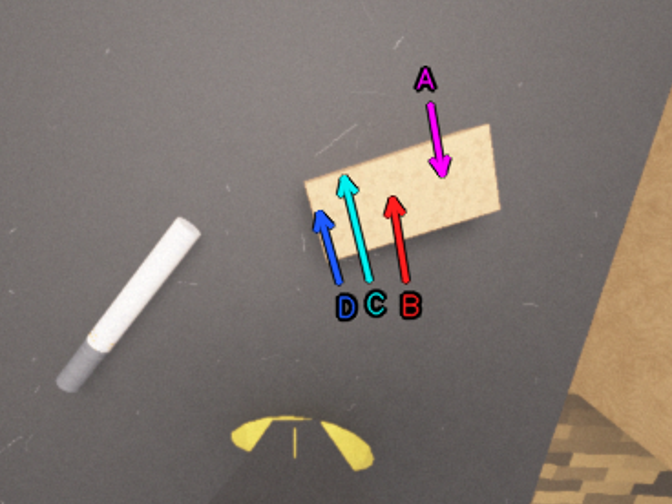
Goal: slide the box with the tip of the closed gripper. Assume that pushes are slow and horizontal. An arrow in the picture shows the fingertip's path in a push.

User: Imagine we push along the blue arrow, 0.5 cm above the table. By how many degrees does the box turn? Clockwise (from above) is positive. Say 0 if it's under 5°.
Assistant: 28
